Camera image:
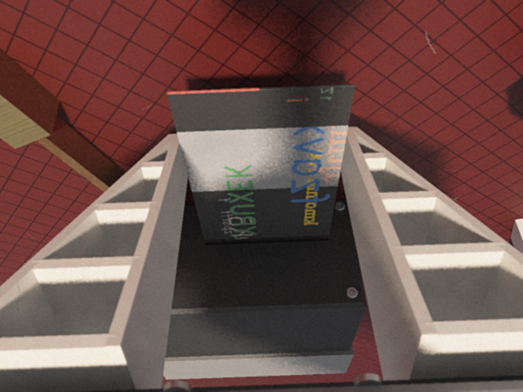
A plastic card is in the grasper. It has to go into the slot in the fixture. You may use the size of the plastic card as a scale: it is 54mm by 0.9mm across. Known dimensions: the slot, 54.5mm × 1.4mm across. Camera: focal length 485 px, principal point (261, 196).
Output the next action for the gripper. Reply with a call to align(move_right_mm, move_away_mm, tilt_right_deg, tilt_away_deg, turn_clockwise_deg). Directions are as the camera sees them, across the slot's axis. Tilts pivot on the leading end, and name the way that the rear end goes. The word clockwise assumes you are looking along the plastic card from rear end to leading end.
align(0.0, -0.1, 0, 0, 0)
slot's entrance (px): (266, 241)
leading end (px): (266, 236)
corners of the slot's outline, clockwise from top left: (207, 242), (326, 237), (326, 240), (207, 245)
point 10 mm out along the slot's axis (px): (266, 229)
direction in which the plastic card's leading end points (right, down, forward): [0.03, 0.57, 0.82]
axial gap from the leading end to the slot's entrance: 3.9 mm
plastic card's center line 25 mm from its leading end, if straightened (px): (265, 205)
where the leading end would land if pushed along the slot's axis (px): (266, 241)
